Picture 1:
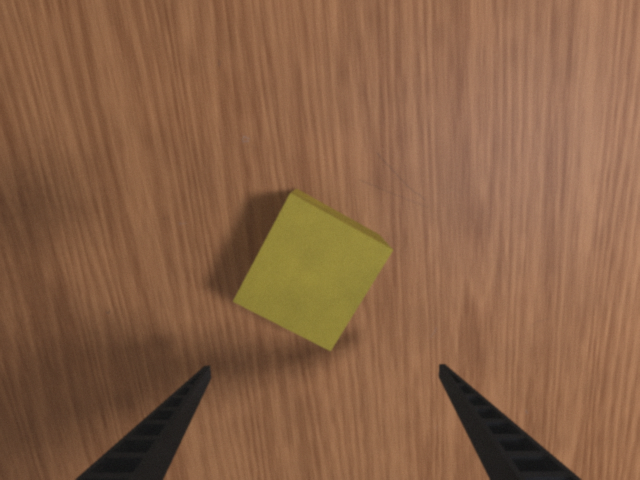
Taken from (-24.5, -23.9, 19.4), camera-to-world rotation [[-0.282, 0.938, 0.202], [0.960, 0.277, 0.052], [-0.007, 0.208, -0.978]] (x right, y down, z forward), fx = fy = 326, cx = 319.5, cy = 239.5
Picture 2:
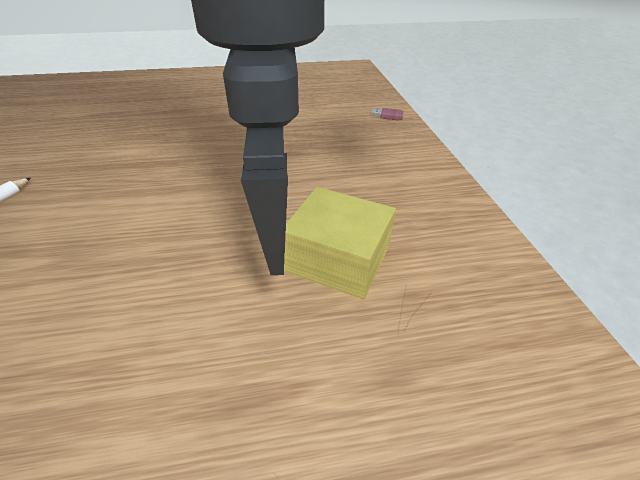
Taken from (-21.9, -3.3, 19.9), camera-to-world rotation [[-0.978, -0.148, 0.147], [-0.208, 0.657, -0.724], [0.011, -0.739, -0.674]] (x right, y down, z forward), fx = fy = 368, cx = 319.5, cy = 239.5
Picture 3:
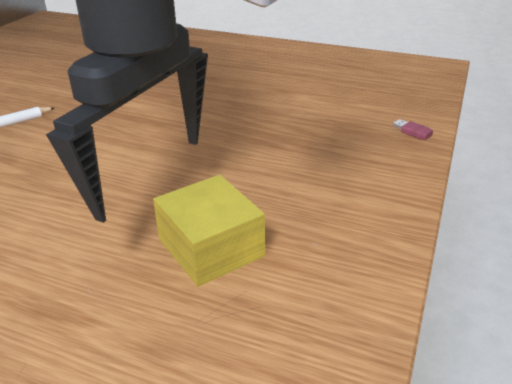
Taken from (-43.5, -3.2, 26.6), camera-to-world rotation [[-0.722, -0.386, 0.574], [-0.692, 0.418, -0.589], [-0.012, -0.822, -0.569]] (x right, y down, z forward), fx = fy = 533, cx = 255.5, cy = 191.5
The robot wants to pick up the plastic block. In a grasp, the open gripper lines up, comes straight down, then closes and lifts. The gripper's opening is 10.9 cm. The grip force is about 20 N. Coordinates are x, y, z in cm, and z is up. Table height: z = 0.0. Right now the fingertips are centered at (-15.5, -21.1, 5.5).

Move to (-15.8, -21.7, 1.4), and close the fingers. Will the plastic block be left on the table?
Yes

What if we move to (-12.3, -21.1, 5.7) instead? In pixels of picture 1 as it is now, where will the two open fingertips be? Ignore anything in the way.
(195, 429) and (416, 428)

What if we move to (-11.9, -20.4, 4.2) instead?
(217, 417) and (419, 416)

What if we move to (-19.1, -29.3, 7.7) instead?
(0, 272) and (288, 269)

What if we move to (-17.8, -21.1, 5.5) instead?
(221, 330) and (456, 328)

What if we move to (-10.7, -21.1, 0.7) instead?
(219, 390) and (386, 389)
